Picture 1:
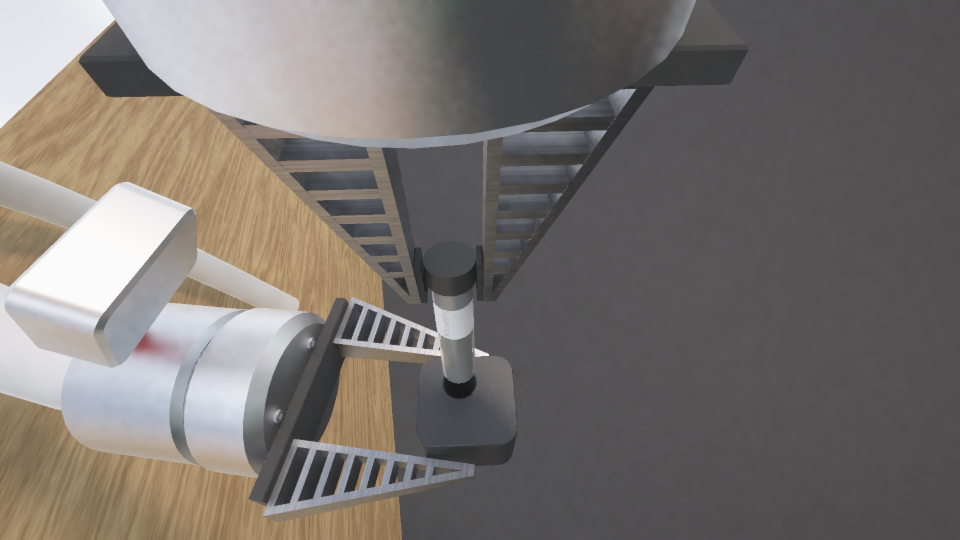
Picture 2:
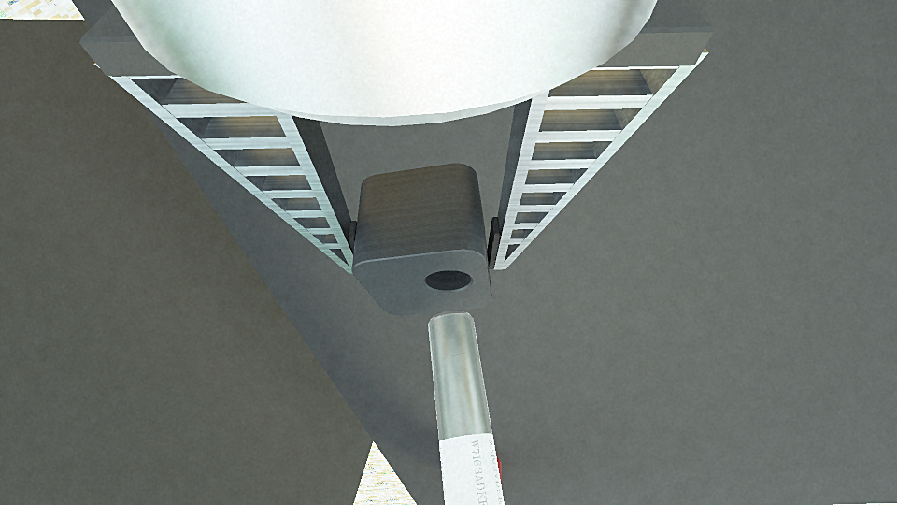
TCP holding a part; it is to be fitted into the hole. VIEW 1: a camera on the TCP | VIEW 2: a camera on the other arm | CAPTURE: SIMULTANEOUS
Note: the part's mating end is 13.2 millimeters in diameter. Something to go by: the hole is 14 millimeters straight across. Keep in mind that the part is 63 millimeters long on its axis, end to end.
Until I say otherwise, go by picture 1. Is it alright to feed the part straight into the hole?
Not yet. Swing the part's rear end 5° to the near side, pivoting on its leading end. Then slide it straight in.
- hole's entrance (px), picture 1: (459, 382)
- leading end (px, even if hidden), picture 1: (459, 369)
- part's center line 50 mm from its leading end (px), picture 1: (452, 288)
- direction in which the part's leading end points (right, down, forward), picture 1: [0.01, 0.70, 0.71]
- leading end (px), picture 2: (450, 319)
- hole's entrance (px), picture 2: (448, 282)
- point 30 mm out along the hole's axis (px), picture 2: (452, 384)
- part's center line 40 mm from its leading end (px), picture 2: (471, 480)
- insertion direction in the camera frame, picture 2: [-0.04, -0.86, 0.52]
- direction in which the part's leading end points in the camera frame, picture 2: [-0.12, -0.84, 0.53]
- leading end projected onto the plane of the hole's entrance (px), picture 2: (448, 282)
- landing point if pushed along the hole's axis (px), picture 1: (460, 382)
